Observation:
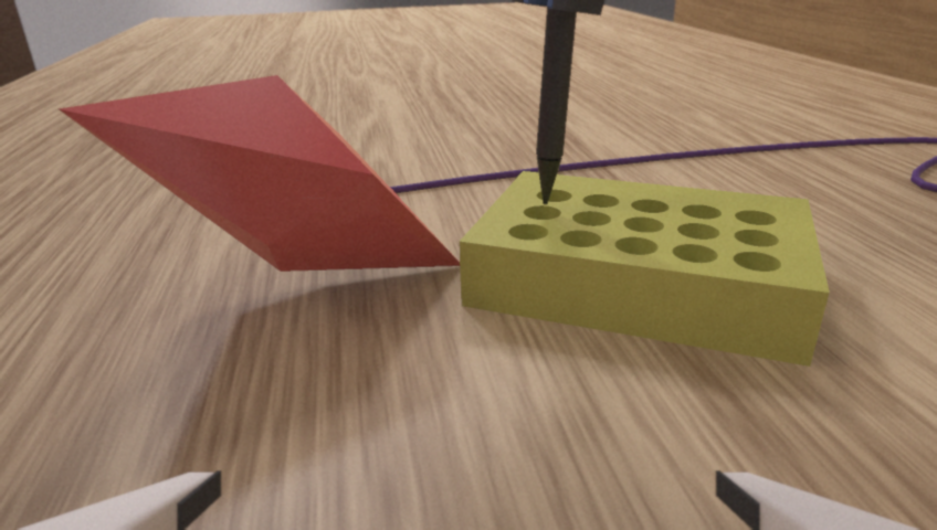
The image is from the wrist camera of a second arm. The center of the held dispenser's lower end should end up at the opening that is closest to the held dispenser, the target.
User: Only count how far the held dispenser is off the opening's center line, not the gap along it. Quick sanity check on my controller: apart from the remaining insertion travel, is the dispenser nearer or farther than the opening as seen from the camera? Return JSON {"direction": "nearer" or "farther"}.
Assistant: {"direction": "farther"}

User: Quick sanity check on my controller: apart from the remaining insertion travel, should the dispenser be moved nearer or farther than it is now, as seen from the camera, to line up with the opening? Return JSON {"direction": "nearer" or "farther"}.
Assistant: {"direction": "nearer"}

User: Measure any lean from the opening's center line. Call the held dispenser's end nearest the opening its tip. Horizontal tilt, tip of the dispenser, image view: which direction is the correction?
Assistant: Right

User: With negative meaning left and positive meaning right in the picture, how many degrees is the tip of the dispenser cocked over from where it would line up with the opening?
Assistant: -3°

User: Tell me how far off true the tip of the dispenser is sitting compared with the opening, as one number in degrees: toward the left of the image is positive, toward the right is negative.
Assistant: 3°

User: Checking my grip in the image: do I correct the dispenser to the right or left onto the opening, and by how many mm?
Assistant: Left, 0.9 mm
